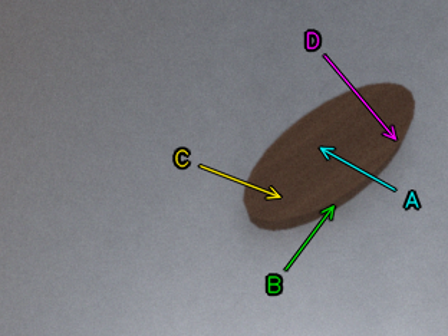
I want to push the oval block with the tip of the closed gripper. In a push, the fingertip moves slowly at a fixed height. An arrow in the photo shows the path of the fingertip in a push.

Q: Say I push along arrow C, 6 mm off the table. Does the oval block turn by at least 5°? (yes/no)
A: yes
